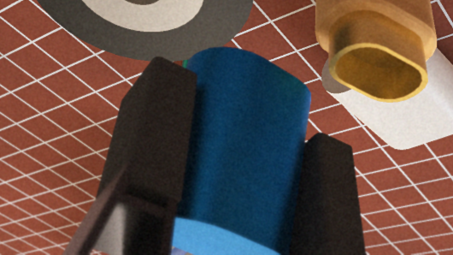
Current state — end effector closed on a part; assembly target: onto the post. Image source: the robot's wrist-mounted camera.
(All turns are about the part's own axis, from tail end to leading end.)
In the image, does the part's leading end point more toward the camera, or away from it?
Away
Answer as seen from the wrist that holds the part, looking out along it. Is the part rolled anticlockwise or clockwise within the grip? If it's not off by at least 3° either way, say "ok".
Clockwise
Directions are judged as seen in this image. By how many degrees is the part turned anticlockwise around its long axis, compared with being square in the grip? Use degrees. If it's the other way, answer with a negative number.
-8
